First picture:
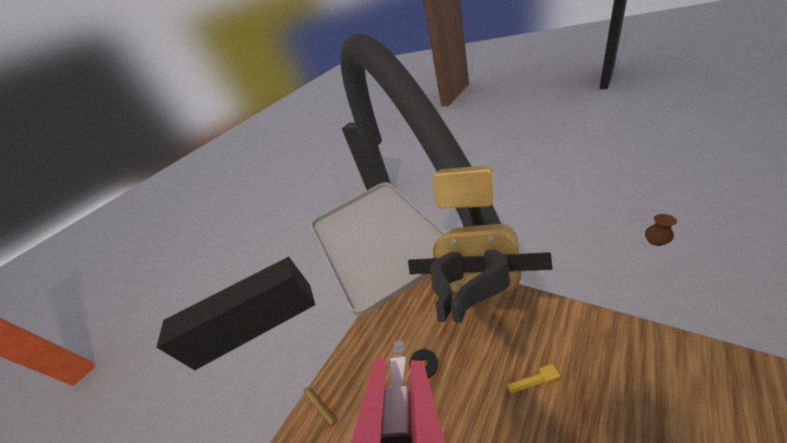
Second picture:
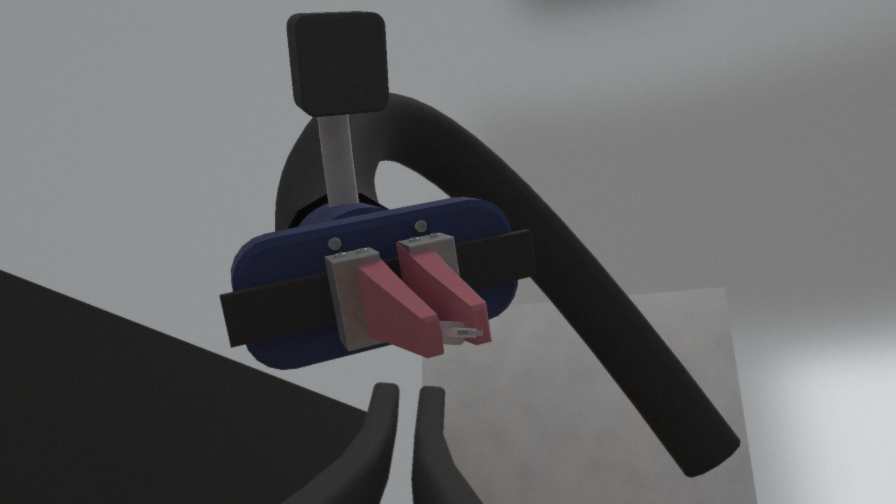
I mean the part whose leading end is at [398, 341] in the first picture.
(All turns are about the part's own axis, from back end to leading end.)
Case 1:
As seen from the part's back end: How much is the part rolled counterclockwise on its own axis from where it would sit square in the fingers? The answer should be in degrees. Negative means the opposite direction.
+16
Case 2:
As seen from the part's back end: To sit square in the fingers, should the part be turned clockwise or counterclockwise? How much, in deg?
Clockwise, 16°
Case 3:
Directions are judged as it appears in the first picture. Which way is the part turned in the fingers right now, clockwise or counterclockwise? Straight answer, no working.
Counterclockwise
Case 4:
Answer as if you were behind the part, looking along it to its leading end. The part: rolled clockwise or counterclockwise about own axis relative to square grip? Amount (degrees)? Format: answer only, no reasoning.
Counterclockwise, 16°
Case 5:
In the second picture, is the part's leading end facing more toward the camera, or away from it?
Toward
